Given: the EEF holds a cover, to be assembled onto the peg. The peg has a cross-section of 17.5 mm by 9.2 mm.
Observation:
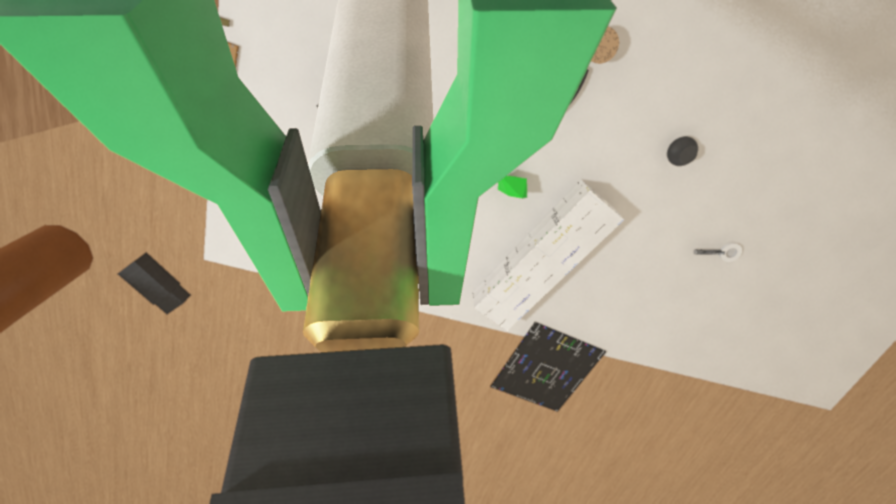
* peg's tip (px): [361, 345]
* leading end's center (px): [360, 378]
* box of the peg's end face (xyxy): [315, 337, 405, 353]
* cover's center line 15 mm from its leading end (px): [354, 494]
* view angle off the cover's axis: 65.1°
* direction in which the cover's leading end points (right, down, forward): [-0.08, -0.76, 0.64]
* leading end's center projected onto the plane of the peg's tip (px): [362, 346]
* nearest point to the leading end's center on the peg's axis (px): [358, 378]
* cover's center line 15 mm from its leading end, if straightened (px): [352, 496]
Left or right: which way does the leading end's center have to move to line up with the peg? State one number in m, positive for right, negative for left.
-0.0002
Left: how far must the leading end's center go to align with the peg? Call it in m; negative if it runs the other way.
0.0002
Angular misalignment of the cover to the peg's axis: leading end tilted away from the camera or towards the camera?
away
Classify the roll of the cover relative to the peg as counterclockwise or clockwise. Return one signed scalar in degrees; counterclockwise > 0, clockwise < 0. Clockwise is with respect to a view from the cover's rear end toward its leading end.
0.0
